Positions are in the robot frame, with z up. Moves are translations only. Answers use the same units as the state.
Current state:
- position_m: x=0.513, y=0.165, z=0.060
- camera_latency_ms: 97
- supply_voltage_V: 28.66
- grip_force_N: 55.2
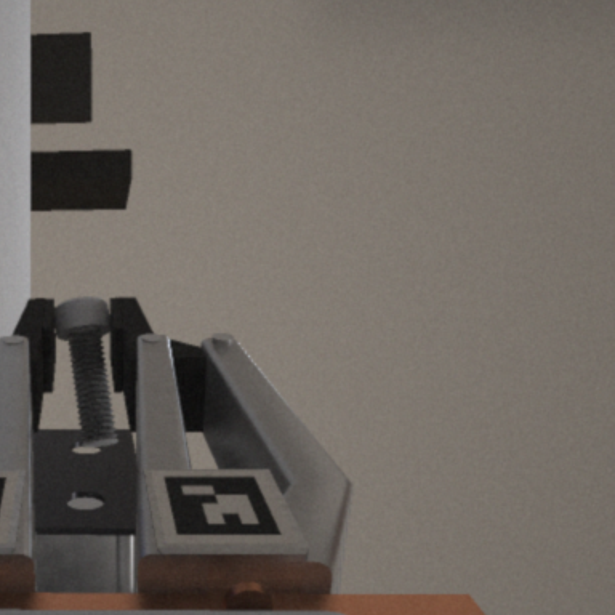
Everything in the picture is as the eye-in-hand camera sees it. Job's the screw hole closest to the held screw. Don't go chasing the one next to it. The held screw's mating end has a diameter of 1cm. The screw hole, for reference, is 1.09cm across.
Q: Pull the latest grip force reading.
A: 55.2 N
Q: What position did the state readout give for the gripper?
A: x=0.513, y=0.165, z=0.060
